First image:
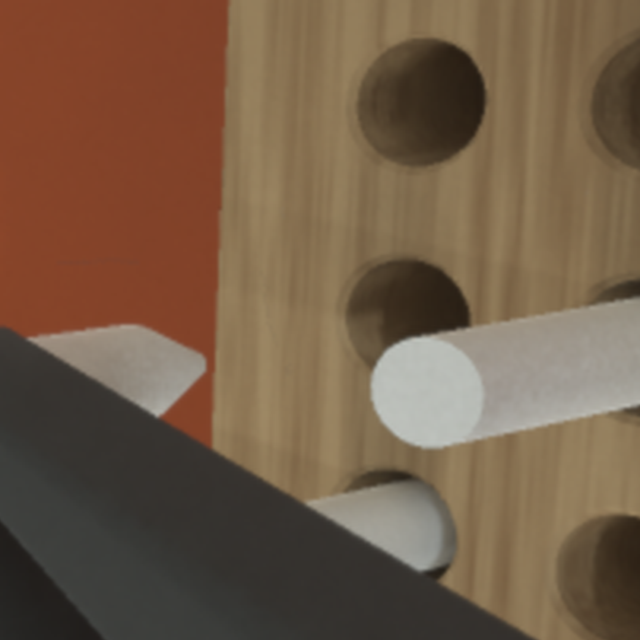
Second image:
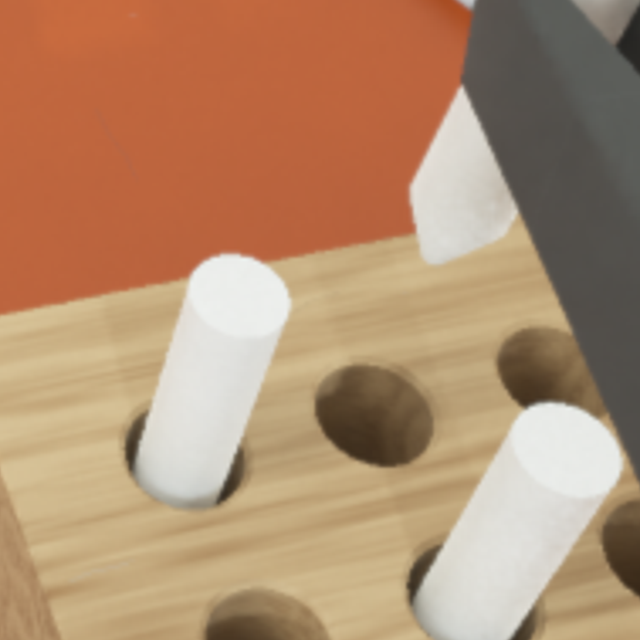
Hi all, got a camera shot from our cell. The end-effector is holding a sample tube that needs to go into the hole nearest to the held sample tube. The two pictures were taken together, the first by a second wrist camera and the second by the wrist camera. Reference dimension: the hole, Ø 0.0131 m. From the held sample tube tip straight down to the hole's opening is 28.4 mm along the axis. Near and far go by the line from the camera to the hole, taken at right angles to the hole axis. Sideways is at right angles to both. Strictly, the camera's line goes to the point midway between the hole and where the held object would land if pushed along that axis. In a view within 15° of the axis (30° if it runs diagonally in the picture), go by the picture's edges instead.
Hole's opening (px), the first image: (401, 322)
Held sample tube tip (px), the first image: (195, 364)
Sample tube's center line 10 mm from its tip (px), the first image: (123, 375)
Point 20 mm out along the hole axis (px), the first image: (264, 346)
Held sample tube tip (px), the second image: (433, 255)
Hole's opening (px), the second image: (375, 411)
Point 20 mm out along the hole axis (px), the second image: (423, 308)
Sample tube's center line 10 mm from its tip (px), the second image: (465, 195)
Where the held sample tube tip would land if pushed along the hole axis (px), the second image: (363, 405)
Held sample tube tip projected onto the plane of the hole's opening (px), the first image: (392, 329)
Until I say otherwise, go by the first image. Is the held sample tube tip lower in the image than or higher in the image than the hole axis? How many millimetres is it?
0.6 mm lower
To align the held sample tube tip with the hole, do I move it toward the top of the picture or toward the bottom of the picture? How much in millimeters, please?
0.6 mm up
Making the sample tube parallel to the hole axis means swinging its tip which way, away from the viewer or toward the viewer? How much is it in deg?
2 degrees toward
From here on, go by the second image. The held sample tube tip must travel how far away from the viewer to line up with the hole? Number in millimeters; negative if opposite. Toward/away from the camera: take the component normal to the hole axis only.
0.0
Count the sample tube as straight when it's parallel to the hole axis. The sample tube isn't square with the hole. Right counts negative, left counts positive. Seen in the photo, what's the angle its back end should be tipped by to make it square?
2°
